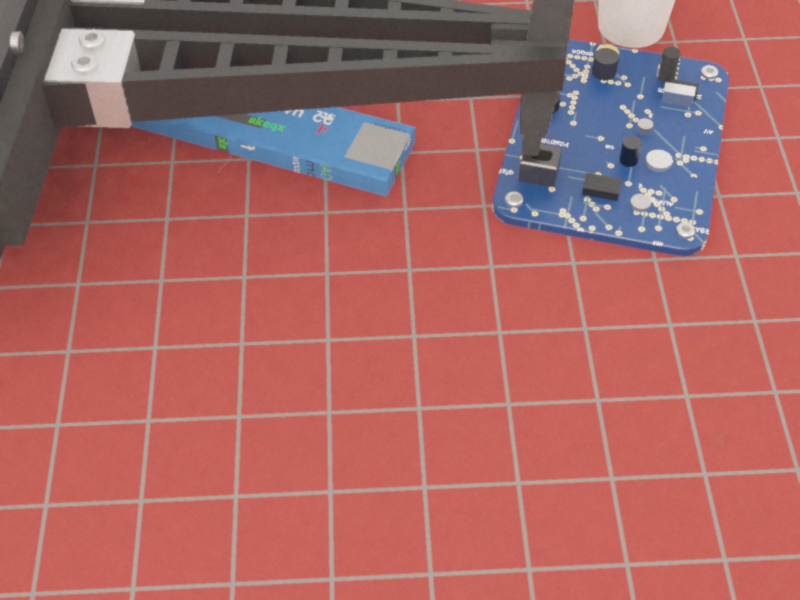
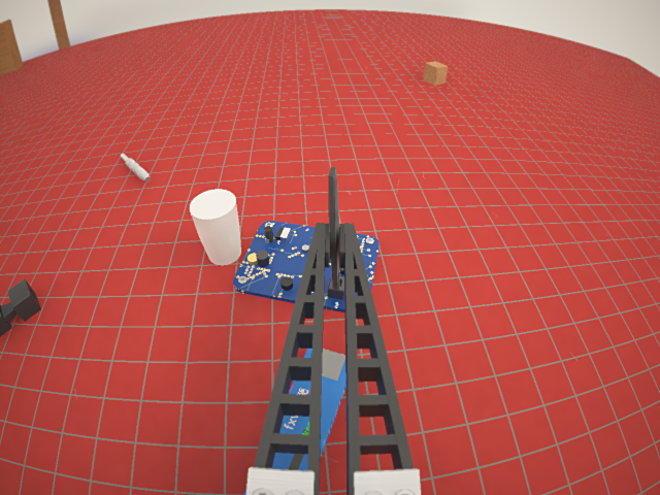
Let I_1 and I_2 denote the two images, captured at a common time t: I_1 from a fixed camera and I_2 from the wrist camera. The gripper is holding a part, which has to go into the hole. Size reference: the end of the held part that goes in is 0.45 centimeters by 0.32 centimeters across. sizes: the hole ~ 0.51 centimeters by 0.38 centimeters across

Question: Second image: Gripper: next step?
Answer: Swing the part's tail end 3° to the right and 2° toward the viewer, pivoting on its tip. Twist it 3° clockwise, as seen from its tail end. Shift the part 0.5 mm to the right and 2.8 mm away from the viewer. Then slide it straight in.
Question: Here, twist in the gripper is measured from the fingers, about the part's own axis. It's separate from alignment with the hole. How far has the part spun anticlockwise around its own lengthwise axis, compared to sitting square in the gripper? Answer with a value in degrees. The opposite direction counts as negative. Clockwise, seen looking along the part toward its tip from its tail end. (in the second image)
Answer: -8
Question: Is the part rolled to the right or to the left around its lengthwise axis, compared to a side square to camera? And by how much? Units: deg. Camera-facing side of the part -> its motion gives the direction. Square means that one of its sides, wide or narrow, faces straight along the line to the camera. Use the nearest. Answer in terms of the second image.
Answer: Hard to tell from this view: somewhere between 34° left and 1° left. A closer look or another angle would help.
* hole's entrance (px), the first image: (541, 154)
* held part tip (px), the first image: (530, 151)
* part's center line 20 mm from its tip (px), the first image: (540, 88)
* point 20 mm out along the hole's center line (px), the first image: (548, 93)
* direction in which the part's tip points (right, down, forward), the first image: [-0.04, 0.65, 0.76]
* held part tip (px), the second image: (336, 286)
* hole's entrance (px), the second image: (337, 282)
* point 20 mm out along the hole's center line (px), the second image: (339, 253)
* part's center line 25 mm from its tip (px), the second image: (335, 247)
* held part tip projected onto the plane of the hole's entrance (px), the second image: (336, 287)
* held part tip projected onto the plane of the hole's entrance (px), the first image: (530, 152)
